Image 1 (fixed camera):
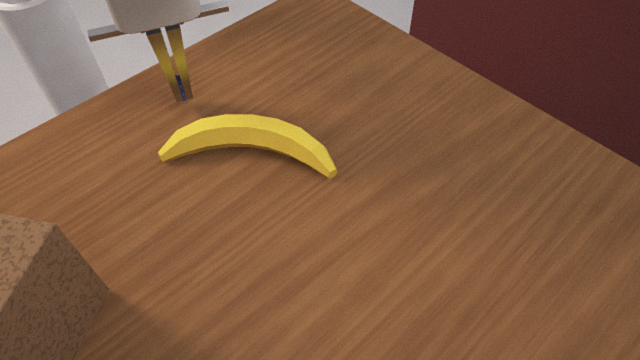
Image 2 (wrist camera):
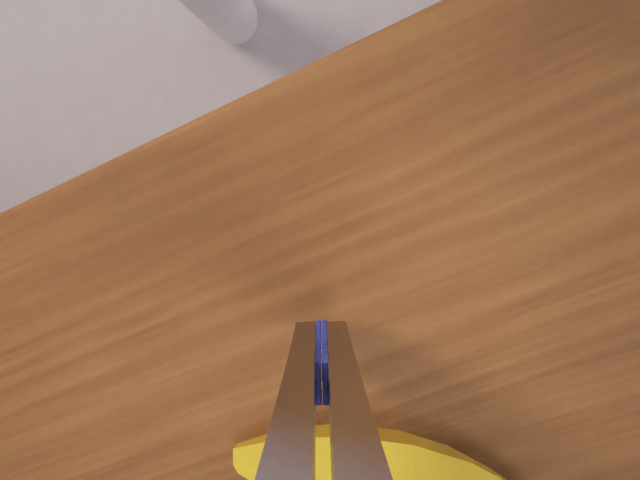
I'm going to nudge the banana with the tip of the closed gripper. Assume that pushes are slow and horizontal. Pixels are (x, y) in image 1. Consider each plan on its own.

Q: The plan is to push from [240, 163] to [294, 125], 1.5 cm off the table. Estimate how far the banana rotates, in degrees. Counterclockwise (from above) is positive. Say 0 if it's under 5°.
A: 29

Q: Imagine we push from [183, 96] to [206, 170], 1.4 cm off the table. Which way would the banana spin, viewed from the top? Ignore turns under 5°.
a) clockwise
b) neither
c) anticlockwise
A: c

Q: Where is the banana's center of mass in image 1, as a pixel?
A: [250, 138]

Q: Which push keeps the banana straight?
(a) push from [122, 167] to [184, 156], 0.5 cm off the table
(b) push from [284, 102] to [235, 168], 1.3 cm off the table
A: (a)
